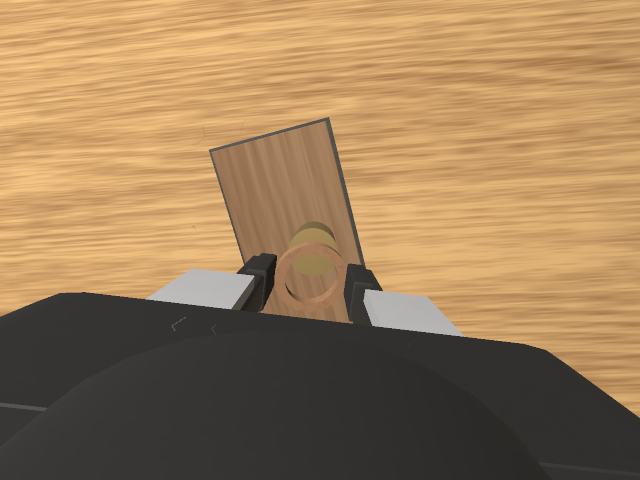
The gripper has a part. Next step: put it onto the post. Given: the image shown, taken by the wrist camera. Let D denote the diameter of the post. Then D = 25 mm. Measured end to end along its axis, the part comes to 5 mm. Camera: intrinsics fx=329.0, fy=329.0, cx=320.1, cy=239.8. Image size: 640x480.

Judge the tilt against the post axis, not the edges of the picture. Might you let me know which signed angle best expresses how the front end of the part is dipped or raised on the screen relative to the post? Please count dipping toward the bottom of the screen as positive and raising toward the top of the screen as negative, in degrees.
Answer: -9°
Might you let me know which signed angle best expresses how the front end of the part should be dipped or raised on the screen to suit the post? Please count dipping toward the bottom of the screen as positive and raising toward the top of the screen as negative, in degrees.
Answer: +9°
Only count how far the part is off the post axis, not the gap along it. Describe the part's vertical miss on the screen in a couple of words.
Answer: Too far down
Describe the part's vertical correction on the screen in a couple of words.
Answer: Move it up
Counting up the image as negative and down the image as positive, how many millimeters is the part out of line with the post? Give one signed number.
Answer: +10.9 mm
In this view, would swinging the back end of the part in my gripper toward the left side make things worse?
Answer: No
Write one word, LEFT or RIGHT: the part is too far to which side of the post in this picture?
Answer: LEFT
